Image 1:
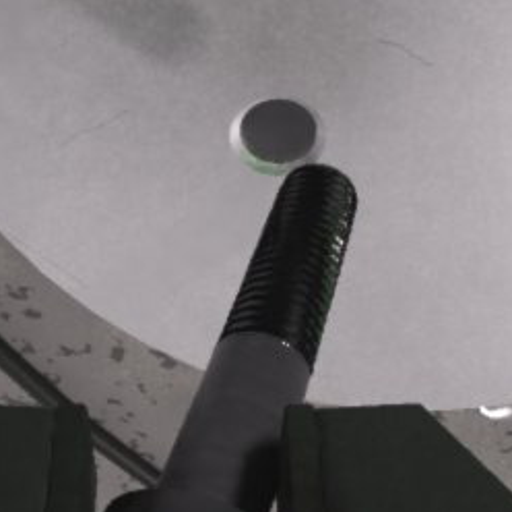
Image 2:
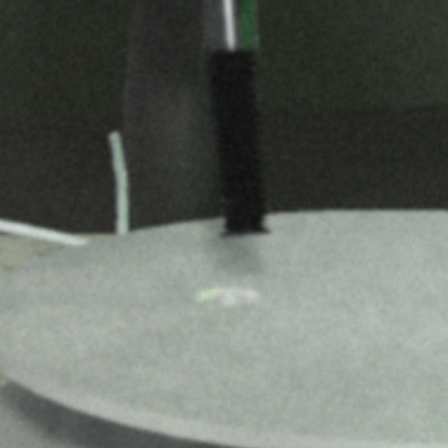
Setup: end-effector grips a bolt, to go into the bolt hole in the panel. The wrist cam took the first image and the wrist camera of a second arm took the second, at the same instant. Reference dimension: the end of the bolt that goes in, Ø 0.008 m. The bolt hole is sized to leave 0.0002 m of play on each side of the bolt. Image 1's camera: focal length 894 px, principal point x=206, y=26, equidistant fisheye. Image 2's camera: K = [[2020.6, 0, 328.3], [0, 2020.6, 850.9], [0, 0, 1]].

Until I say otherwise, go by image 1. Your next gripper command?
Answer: Swing the bolt's rear end 11° to the right and 5° away from the viewer, pivoting on its tip. Shift the bolt 4.2 mm to the left and 0.5 mm toward the viewer. Then guide it straight in.

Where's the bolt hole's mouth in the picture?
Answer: x=278, y=137

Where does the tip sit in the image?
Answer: x=319, y=195

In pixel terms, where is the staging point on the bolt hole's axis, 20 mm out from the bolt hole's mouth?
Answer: x=274, y=263

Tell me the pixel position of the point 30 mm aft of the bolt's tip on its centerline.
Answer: x=243, y=417

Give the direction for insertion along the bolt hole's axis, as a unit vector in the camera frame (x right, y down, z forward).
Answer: [0.08, -0.46, 0.88]

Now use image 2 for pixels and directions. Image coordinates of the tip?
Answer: x=245, y=236

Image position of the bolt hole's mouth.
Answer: x=229, y=296

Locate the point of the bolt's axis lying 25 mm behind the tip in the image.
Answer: x=230, y=49

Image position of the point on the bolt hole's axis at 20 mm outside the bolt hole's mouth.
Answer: x=227, y=154

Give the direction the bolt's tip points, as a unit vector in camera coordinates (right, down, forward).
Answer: [0.07, 0.95, 0.31]

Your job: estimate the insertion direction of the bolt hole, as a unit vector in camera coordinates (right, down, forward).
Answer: [-0.02, 0.87, 0.49]

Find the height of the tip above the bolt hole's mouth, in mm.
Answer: 9.5 mm

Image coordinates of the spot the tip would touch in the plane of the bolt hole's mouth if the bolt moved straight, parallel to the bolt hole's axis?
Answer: x=246, y=302

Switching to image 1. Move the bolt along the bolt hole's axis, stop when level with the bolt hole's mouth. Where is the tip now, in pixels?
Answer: x=317, y=140
